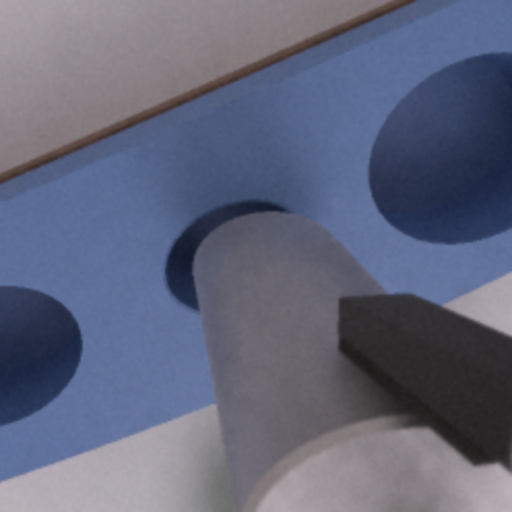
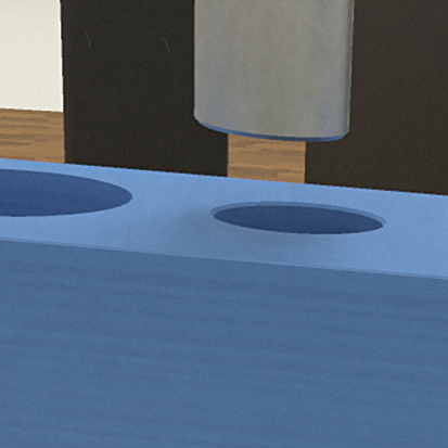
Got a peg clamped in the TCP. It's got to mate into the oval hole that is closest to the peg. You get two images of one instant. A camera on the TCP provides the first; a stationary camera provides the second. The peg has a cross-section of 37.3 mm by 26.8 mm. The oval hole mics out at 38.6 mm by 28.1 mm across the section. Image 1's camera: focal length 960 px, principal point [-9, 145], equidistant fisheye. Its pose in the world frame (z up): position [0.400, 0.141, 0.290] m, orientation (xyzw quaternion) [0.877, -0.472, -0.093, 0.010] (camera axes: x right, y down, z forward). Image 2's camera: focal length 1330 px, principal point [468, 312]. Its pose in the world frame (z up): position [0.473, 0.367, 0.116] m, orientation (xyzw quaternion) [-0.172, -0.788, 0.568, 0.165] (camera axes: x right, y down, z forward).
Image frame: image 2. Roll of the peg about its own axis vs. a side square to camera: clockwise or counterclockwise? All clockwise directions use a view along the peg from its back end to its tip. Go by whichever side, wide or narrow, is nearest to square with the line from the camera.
clockwise

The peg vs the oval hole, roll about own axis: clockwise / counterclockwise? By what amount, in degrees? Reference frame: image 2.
23° clockwise

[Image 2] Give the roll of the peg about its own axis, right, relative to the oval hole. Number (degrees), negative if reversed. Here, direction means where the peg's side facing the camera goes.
-23

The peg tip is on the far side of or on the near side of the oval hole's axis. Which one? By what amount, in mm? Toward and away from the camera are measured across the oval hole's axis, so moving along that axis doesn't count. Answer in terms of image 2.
1 mm to the far side

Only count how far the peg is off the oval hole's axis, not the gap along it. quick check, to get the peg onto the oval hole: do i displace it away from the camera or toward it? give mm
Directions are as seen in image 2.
toward the camera, 1 mm
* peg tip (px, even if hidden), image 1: [268, 265]
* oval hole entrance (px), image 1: [236, 258]
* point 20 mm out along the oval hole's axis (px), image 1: [243, 277]
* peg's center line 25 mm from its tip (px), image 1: [282, 291]
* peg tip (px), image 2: [271, 128]
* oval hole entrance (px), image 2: [298, 217]
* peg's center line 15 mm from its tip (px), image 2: [272, 60]
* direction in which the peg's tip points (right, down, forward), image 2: [-0.07, 0.95, 0.31]
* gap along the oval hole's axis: 20 mm
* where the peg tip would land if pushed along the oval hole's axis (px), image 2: [269, 214]
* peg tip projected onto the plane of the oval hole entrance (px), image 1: [259, 248]
